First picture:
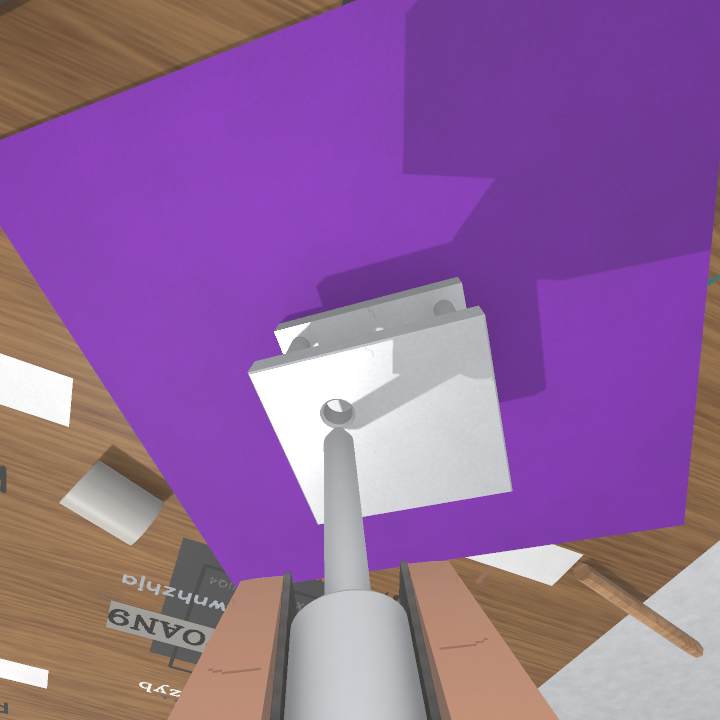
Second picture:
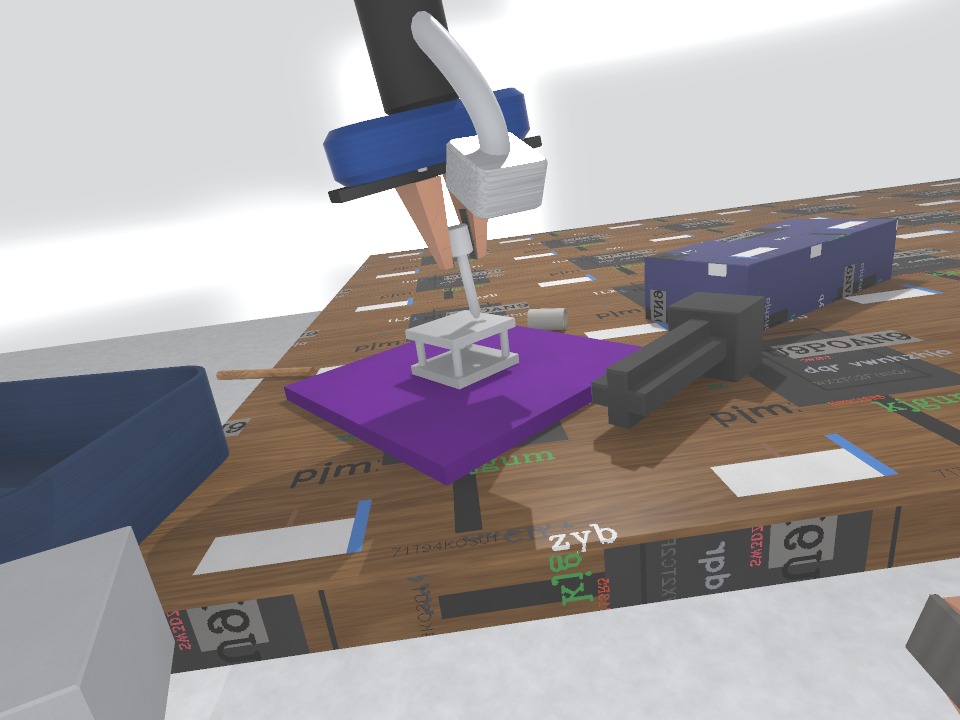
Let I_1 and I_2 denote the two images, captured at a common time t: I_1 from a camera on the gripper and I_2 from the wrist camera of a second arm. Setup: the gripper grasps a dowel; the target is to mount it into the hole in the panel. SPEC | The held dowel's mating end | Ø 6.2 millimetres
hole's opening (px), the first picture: [337, 414]
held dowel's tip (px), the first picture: [337, 431]
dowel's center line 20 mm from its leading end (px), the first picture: [342, 501]
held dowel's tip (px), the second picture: [477, 317]
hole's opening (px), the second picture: [480, 321]
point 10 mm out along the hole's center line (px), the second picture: [478, 305]
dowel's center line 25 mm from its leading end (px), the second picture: [467, 278]
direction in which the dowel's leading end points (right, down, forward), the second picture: [0.23, 0.90, 0.37]
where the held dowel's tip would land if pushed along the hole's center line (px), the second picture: [477, 320]
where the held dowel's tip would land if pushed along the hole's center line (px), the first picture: [338, 426]
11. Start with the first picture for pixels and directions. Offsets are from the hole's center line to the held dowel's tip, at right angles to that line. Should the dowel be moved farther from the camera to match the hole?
No
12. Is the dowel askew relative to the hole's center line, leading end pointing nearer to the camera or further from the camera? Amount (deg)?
2° further
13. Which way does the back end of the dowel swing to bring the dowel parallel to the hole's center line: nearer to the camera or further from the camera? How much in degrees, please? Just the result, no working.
2° further
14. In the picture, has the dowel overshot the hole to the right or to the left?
It has overshot to the right.
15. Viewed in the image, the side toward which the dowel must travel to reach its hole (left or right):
Left
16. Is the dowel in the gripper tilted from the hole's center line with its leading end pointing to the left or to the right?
left
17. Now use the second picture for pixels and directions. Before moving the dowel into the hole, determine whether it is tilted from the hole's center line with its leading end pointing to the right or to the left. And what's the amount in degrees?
7° right
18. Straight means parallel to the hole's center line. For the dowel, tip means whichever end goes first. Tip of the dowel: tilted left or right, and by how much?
Right by 7°
